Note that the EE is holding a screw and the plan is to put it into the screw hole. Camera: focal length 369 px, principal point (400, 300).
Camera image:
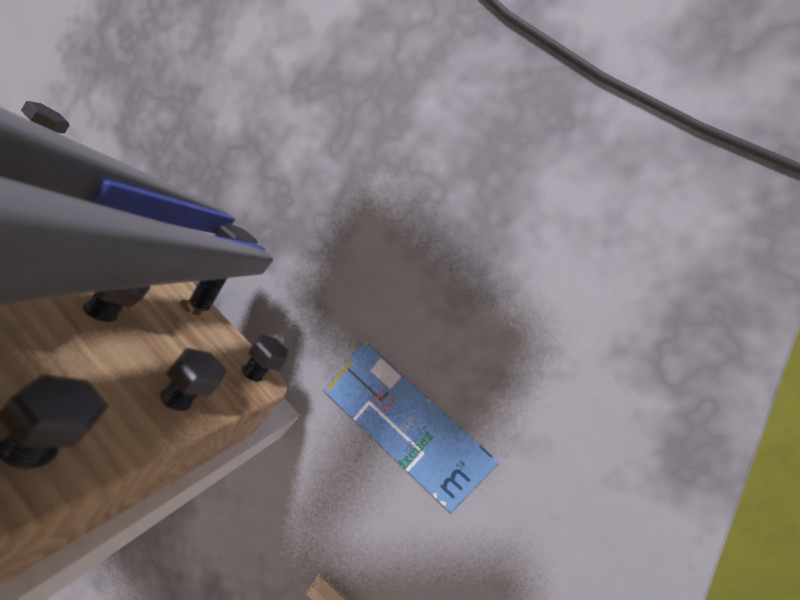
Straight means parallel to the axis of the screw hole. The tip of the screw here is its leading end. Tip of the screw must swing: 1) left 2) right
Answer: 1

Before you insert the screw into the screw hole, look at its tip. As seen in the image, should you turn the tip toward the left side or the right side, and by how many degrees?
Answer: The left side, 6 degrees

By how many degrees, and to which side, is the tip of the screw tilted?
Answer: 6° to the right

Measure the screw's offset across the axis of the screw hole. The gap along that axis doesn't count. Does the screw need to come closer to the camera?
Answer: No.

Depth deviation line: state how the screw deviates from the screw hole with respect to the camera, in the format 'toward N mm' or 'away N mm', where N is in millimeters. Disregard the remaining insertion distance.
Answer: toward 2.0 mm

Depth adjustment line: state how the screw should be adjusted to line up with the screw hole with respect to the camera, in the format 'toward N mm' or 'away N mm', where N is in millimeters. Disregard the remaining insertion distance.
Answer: away 2.0 mm

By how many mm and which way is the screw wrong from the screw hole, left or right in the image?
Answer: 1.3 mm right
